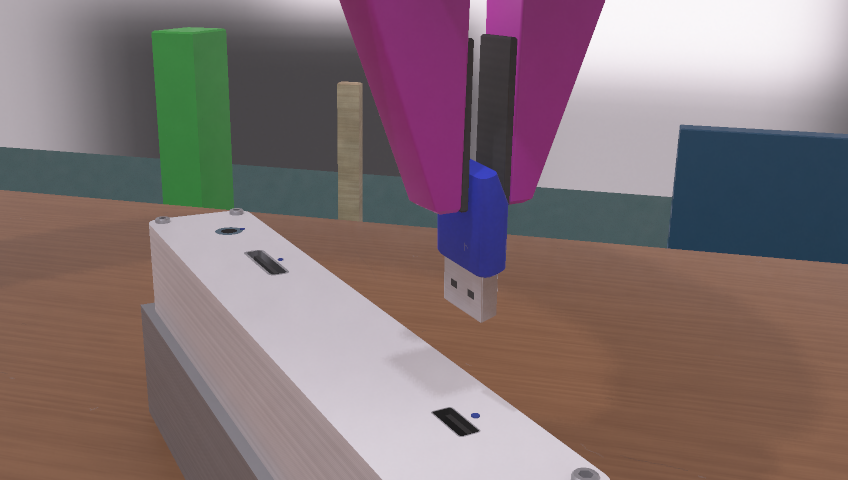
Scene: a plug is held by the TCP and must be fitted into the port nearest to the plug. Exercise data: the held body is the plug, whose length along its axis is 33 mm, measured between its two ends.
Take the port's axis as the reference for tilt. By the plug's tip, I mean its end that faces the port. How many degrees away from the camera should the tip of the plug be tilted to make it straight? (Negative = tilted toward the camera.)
-14.0°
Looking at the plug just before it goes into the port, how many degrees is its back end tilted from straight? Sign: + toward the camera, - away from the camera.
+14.0°
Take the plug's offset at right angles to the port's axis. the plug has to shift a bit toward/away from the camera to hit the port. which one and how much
away, 3.8 mm
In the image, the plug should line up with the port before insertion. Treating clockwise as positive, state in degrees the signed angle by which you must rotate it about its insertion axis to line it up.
+10.1°
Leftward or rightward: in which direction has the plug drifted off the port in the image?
Rightward
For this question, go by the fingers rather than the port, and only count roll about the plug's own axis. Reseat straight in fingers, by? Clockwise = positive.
+8.8°
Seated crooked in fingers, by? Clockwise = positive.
-8.8°
